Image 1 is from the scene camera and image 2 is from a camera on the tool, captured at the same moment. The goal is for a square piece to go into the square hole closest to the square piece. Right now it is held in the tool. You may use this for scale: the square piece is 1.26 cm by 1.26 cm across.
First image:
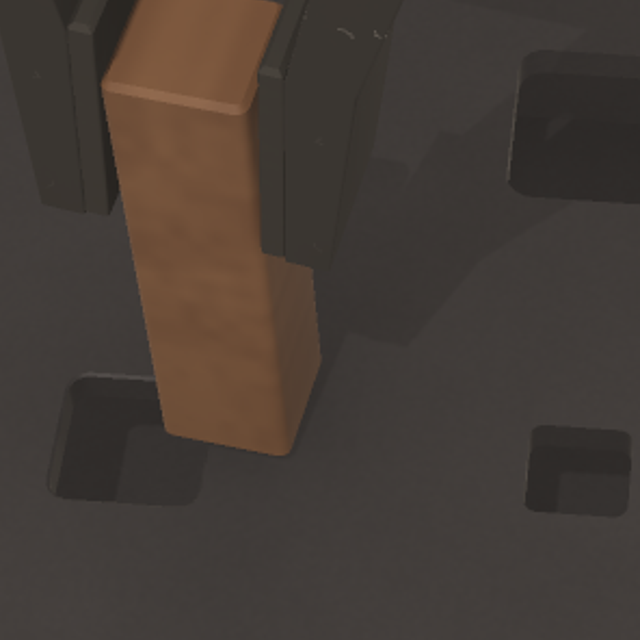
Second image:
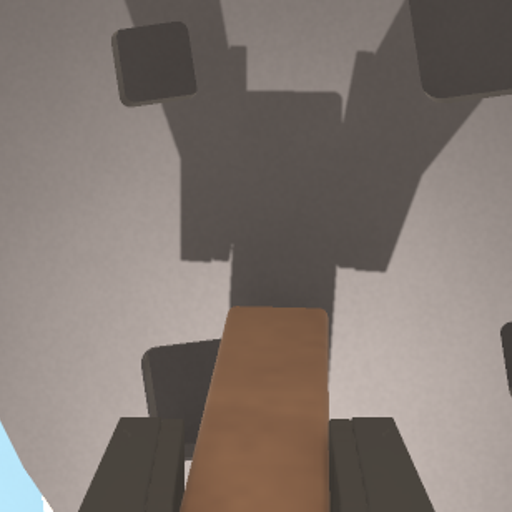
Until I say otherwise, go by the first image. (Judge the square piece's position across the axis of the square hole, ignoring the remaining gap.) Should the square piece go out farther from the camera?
No
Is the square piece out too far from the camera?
Yes
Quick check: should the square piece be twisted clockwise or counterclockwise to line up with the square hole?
counterclockwise
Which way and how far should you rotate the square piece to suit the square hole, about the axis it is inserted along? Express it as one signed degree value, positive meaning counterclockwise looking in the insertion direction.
+9°
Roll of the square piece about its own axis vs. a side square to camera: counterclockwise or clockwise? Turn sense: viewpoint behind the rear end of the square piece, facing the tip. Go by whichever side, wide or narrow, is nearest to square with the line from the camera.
Clockwise
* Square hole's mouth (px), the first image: (132, 439)
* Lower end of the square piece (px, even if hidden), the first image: (243, 396)
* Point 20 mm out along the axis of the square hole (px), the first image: (106, 314)
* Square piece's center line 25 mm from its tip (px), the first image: (220, 234)
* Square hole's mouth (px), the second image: (204, 399)
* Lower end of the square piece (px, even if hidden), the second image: (277, 355)
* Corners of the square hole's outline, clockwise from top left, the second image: (141, 350), (251, 336), (268, 448), (157, 461)
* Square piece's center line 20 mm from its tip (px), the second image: (269, 436)
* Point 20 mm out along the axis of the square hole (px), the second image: (183, 486)
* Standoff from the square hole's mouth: 1.3 mm
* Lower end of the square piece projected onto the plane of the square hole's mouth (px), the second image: (278, 351)
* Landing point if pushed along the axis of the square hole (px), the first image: (245, 404)
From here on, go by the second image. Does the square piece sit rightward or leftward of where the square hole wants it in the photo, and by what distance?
Rightward, 8.1 mm
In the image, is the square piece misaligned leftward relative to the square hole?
No
